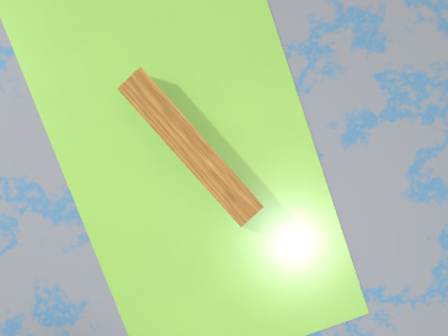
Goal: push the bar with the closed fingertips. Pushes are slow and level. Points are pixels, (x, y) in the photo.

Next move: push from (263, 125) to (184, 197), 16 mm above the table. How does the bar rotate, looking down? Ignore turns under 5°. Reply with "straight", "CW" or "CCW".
CW
